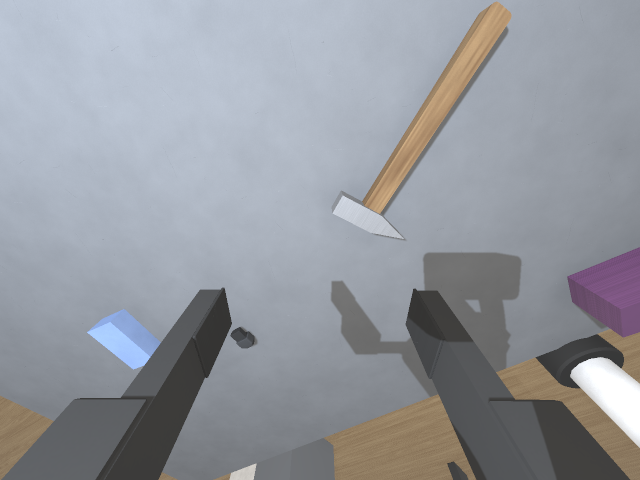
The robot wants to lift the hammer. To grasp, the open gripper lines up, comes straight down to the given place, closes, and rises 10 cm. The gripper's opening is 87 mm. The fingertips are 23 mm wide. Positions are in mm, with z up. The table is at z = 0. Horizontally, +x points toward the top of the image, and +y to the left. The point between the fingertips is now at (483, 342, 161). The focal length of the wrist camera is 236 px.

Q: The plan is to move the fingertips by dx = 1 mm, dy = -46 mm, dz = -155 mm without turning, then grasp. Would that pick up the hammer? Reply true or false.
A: true

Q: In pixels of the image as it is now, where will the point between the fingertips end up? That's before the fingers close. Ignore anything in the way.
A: (362, 206)

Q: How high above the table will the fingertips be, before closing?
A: 5 mm

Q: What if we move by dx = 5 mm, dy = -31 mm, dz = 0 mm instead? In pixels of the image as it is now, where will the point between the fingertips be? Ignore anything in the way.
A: (383, 299)
